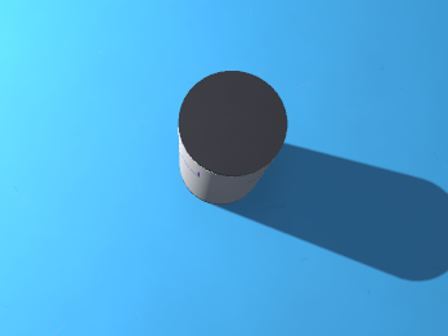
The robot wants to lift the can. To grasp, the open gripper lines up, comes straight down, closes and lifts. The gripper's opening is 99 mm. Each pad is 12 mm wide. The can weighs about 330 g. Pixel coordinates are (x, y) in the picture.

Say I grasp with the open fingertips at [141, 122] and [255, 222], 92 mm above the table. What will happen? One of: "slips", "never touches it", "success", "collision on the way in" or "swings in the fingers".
slips
